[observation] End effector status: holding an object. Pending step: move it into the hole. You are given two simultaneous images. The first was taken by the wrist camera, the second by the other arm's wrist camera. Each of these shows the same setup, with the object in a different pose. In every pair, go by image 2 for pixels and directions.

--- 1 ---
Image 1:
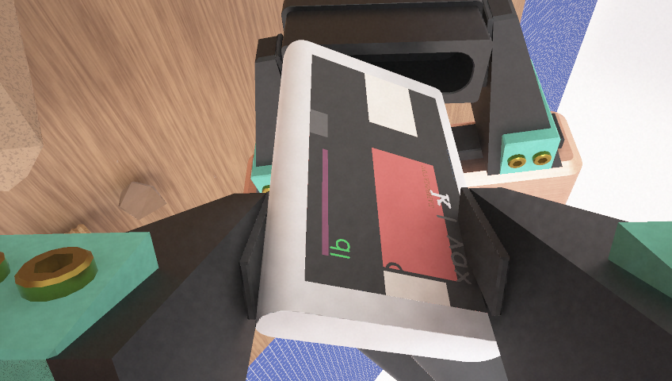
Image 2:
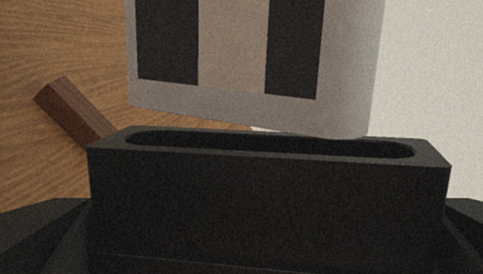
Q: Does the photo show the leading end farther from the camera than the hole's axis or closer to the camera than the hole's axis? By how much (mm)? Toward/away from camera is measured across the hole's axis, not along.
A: 2.0 mm farther
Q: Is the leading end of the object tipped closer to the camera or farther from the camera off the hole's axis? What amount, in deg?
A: 1° farther
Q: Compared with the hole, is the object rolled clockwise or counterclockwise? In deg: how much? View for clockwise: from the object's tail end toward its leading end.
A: 25° clockwise
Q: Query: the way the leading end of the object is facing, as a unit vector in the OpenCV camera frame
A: [-0.03, 0.93, 0.35]

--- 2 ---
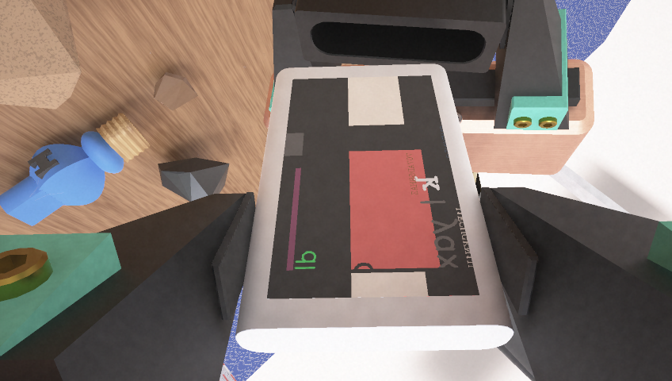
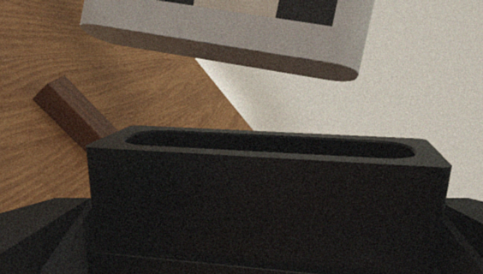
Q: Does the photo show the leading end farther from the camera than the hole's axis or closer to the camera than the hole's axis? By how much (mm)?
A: 1.7 mm farther
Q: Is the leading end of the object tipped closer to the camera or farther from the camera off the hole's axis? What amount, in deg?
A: 16° closer
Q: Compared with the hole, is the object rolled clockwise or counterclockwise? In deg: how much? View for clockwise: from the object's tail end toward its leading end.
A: 0°
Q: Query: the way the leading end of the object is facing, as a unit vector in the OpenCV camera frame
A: [-0.20, 0.98, 0.07]

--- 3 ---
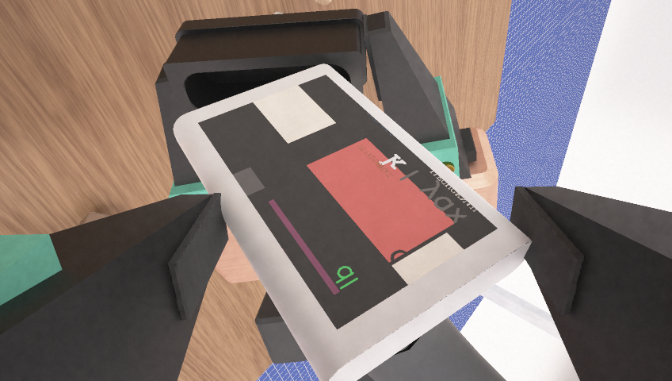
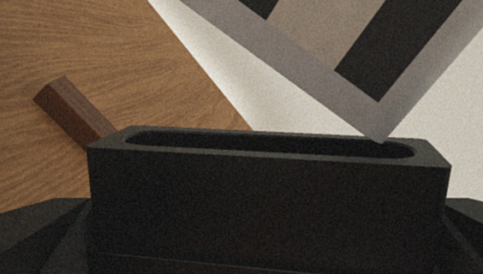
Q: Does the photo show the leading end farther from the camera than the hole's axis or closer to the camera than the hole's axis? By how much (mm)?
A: 3.6 mm farther
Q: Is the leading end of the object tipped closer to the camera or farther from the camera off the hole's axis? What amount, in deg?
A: 10° farther
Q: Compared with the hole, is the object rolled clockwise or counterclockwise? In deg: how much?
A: 2° clockwise
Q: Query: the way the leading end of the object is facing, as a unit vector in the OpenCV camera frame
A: [-0.53, 0.72, 0.46]

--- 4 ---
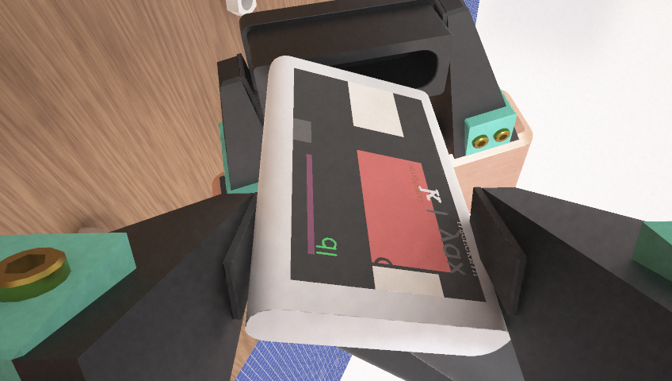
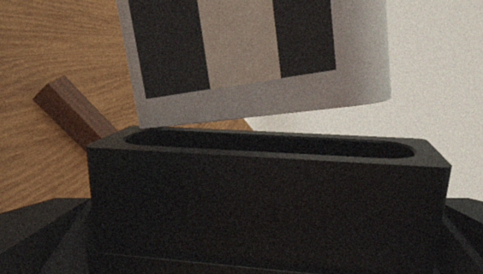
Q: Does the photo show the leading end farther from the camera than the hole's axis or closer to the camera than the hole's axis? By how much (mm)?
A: 1.2 mm farther
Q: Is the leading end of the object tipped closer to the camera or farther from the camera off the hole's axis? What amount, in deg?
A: 5° closer
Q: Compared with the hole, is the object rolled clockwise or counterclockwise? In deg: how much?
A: 21° clockwise
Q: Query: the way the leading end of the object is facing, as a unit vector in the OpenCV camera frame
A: [0.14, 0.96, 0.24]

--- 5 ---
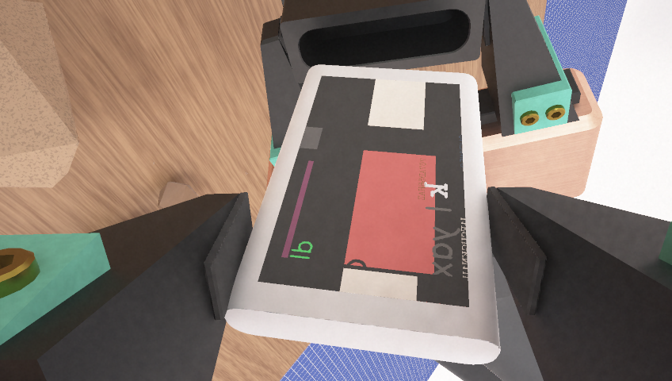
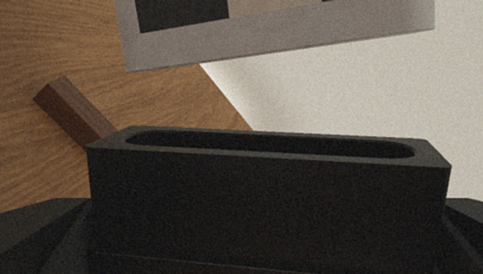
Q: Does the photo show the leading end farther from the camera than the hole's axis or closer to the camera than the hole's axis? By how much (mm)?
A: 4.5 mm closer
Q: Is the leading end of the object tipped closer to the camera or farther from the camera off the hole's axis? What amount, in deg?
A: 3° closer
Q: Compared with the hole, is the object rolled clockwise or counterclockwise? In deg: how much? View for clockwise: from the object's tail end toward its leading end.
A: 7° clockwise
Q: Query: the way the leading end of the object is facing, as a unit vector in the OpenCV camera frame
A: [0.13, 0.95, 0.28]
